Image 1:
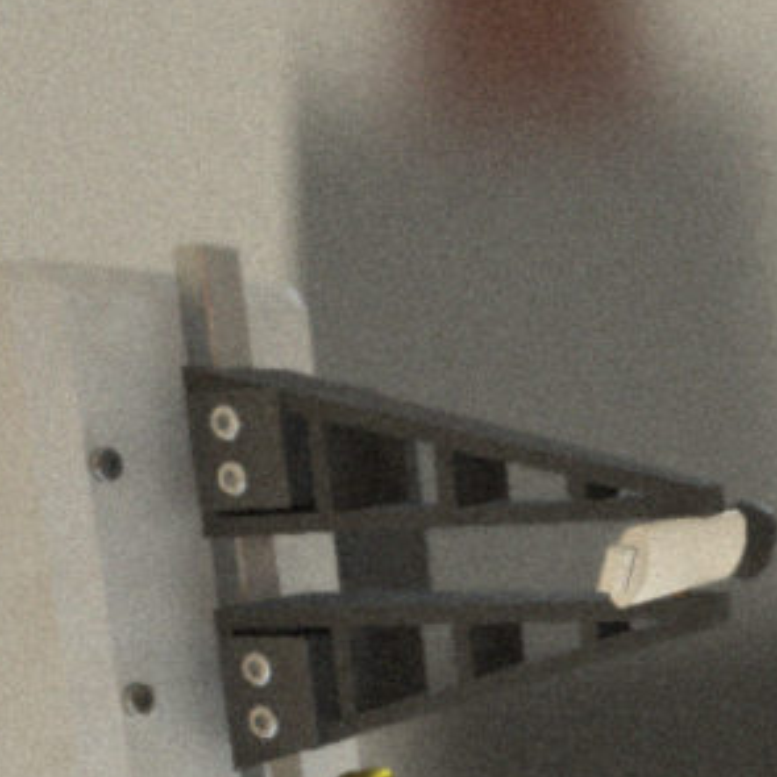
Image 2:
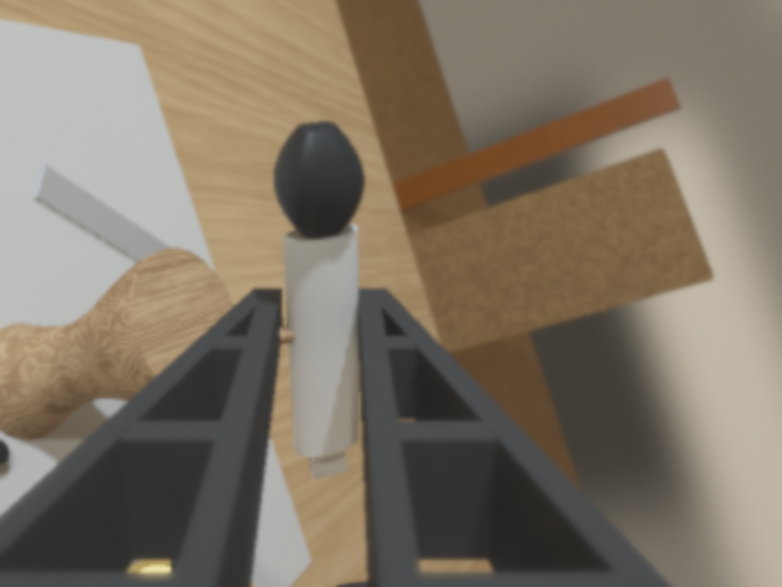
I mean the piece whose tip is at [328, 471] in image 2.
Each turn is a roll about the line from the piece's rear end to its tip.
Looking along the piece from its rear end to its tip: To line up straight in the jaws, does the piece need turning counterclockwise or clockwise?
clockwise
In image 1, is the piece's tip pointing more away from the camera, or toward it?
toward
